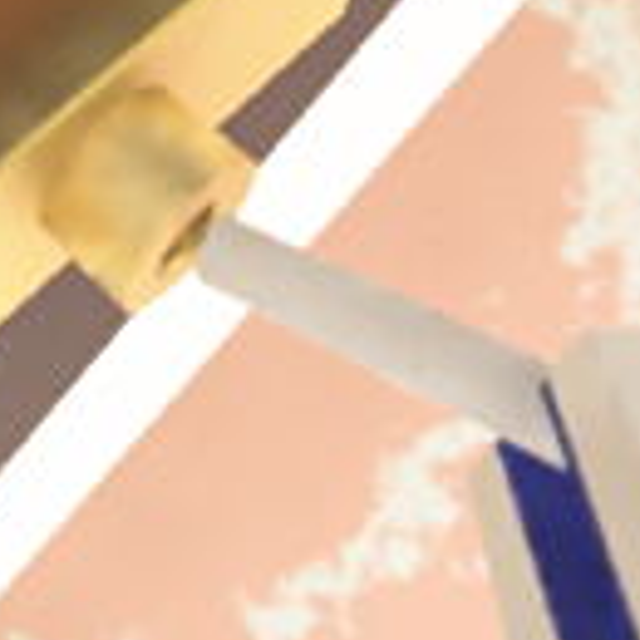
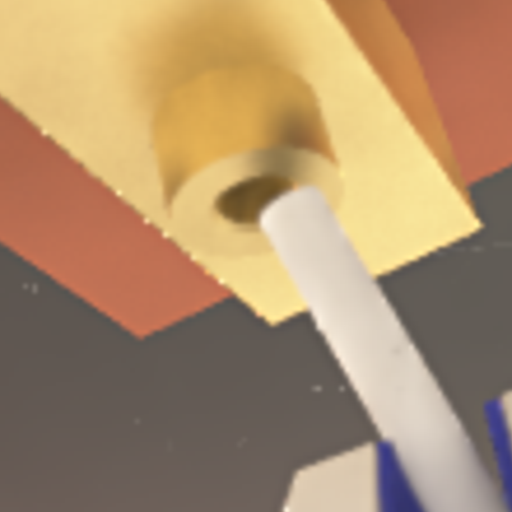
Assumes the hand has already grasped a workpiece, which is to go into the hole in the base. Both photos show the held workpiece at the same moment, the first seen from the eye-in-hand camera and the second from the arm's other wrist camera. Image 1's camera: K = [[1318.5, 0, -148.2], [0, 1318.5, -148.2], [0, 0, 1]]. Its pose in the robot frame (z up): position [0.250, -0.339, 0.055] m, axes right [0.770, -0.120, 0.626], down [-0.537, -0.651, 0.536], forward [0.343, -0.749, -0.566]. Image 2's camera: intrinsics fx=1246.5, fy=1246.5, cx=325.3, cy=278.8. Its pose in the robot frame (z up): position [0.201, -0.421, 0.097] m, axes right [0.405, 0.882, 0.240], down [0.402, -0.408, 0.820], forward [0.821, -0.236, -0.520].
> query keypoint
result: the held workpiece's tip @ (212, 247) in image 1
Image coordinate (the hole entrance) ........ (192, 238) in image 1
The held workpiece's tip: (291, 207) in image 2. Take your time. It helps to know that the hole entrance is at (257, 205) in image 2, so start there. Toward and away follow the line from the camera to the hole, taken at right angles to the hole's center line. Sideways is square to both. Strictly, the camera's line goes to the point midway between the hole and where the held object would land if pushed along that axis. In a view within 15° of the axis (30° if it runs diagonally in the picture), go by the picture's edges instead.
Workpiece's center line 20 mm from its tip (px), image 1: (456, 365)
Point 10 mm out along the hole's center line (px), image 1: (284, 322)
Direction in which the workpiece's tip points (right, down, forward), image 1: [-0.76, -0.27, 0.58]
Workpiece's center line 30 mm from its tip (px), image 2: (453, 484)
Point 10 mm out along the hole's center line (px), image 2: (280, 290)
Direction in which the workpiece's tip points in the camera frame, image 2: [-0.47, -0.81, 0.34]
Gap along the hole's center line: 2.5 mm
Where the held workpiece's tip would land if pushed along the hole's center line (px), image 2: (285, 186)
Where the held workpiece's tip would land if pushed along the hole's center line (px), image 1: (189, 226)
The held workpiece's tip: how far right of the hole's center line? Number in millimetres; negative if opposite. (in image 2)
3.0
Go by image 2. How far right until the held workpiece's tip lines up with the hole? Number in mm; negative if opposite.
-3.0
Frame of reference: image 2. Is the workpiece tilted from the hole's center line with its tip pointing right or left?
Left
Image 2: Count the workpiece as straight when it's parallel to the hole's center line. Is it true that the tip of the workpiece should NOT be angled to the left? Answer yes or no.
yes
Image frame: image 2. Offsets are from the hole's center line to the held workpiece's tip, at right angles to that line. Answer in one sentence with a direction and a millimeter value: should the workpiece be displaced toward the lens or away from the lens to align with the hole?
It should be displaced 1.7 mm away from the lens.
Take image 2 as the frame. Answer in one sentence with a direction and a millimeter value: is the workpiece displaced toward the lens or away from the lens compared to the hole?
It is displaced 1.7 mm toward the lens.
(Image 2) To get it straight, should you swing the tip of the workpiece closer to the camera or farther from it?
farther
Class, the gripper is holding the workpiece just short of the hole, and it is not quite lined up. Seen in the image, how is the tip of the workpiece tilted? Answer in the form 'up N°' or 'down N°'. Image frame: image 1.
down 17°
